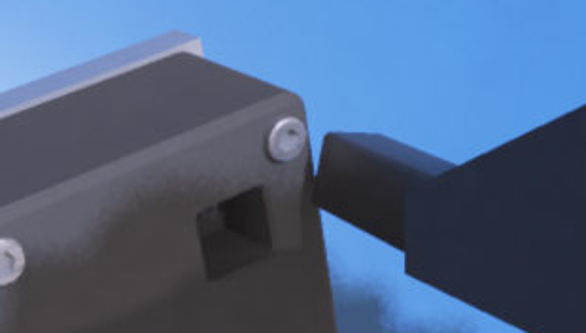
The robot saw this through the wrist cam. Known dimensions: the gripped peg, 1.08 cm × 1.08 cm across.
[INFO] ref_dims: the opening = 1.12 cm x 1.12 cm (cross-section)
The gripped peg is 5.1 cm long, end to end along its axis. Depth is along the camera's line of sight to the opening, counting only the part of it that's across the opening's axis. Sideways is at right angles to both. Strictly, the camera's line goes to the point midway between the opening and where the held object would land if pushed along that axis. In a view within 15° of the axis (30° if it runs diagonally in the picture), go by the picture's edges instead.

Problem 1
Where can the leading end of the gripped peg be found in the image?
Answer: x=347, y=169

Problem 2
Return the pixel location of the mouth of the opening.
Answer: x=237, y=235

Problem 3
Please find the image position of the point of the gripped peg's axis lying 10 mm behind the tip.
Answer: x=392, y=190

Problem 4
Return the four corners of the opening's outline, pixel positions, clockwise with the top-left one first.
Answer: x=196, y=215, x=264, y=185, x=276, y=254, x=211, y=285

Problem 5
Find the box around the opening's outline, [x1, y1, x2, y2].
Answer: [196, 185, 276, 285]

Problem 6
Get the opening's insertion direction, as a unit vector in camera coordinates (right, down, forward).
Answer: [-0.52, -0.33, 0.79]

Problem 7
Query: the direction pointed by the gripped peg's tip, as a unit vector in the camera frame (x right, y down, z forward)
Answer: [-0.50, -0.33, 0.80]

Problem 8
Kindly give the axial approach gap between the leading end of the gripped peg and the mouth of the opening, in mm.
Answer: 3 mm

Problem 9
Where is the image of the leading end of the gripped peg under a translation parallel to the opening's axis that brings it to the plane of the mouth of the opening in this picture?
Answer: x=334, y=163

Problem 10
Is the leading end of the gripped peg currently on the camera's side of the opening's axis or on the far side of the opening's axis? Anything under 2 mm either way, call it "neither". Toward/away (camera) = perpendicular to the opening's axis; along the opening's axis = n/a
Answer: Far side

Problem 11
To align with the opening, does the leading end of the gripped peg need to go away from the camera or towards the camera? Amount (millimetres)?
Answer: Towards, 10 mm

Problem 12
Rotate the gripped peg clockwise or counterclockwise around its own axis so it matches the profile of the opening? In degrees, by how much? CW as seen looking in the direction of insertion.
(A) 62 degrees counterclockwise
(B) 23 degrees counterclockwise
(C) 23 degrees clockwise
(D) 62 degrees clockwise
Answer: B

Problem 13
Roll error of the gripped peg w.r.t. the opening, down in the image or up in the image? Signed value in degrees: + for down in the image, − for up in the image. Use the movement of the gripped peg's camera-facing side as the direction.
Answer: -23

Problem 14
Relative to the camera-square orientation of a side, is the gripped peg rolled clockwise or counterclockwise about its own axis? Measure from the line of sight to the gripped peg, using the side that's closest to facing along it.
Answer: Counterclockwise
